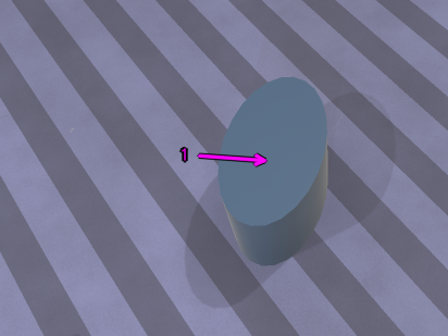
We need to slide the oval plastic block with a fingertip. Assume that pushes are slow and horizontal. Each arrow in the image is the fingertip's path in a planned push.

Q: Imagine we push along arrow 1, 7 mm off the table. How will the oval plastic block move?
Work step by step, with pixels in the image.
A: The push goes from (199, 155) to (264, 160).
In the image, it goes mostly right.
The center of mass is at (277, 170). Projected to the push's height, it's at (280, 185).
The push's line passes above the center of mass.
Pushing right, above the center of mass, turns it clockwise.
Answer: It slides, and turns clockwise by about 10° (seen from above).
